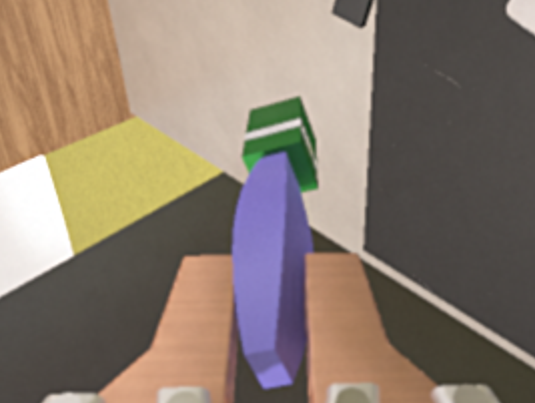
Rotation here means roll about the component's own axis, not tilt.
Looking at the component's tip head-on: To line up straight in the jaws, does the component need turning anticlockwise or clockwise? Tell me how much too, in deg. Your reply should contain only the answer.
18° anticlockwise
